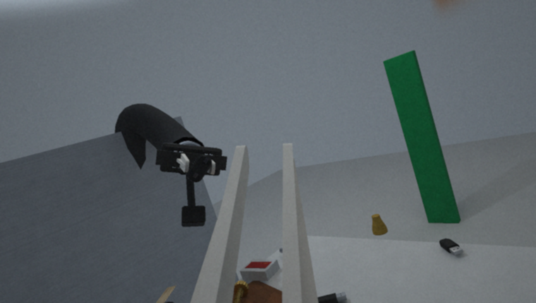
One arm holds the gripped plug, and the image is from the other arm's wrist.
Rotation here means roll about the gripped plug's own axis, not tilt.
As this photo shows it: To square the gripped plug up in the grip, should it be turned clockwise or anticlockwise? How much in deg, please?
29° anticlockwise

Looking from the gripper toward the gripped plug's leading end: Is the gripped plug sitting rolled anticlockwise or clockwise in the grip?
anticlockwise

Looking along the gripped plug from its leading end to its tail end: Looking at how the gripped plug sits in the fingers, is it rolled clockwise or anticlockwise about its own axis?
clockwise
